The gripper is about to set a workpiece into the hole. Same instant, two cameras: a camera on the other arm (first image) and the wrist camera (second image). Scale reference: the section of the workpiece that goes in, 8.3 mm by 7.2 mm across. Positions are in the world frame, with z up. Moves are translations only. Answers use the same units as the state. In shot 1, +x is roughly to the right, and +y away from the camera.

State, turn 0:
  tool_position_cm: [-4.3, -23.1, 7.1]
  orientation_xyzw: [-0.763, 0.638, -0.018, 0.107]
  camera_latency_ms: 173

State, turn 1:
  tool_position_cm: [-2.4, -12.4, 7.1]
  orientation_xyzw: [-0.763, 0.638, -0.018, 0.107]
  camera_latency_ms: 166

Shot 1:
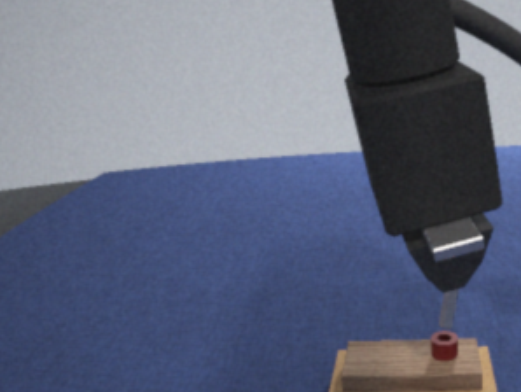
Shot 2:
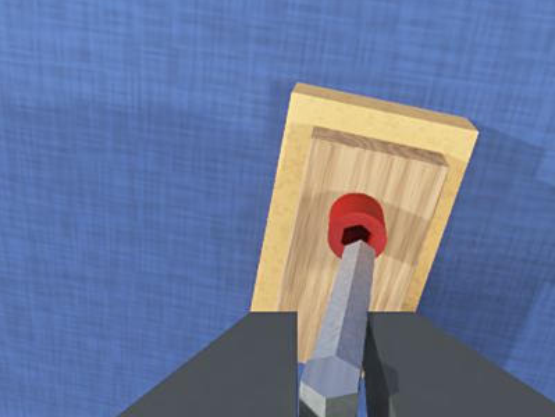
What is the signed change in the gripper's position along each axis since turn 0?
[1.9, 10.7, 0.0]
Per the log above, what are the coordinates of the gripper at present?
[-2.4, -12.4, 7.1]
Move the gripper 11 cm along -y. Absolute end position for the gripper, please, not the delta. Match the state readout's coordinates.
[-2.4, -23.4, 7.1]
